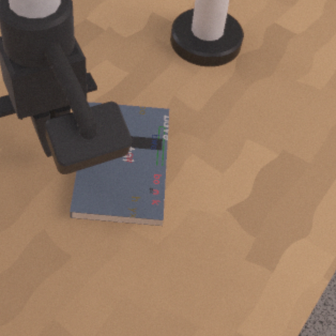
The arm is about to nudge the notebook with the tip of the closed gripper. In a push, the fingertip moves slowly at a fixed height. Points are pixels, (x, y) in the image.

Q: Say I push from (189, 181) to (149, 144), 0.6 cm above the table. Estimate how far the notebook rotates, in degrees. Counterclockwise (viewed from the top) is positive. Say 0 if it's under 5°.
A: 21
